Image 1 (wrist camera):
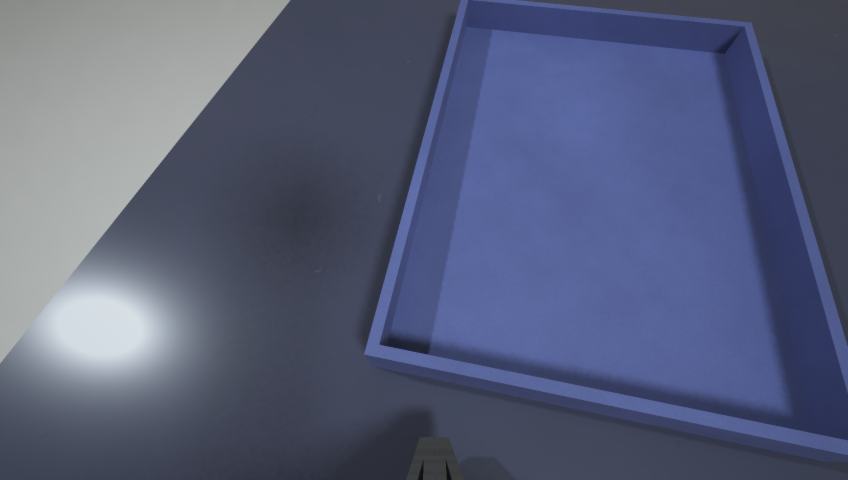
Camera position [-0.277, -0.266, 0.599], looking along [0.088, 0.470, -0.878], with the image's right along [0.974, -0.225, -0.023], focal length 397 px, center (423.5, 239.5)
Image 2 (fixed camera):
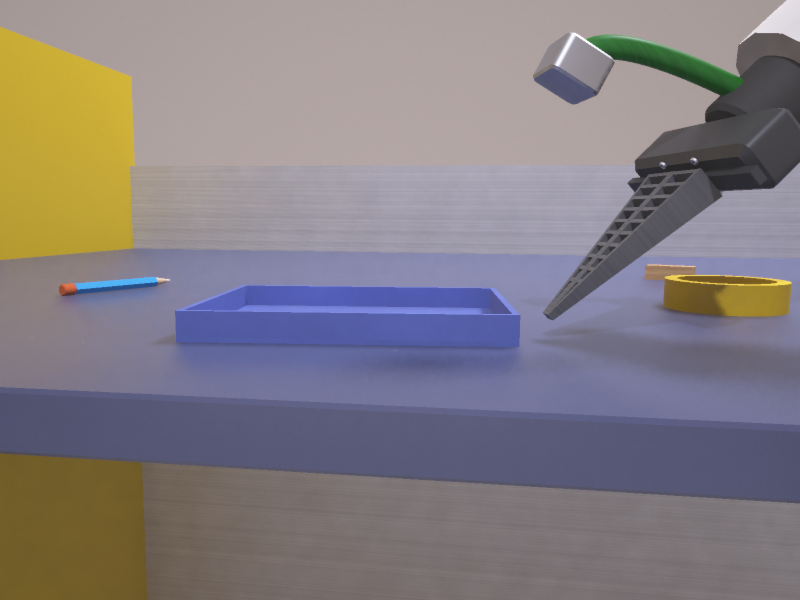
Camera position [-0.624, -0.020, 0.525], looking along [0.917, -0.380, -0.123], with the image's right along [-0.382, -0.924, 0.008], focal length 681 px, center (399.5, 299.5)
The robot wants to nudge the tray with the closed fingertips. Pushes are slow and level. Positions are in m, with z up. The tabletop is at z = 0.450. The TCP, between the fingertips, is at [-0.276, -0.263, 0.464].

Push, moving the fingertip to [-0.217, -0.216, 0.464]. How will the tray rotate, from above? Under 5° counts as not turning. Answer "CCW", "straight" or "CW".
straight
